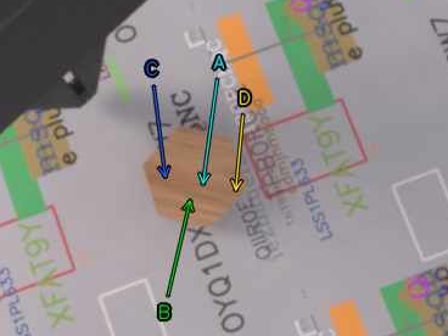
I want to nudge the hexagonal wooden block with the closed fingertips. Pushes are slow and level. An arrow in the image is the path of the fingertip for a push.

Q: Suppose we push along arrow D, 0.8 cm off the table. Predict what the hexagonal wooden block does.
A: It slides, and turns clockwise by about 40° (seen from above).
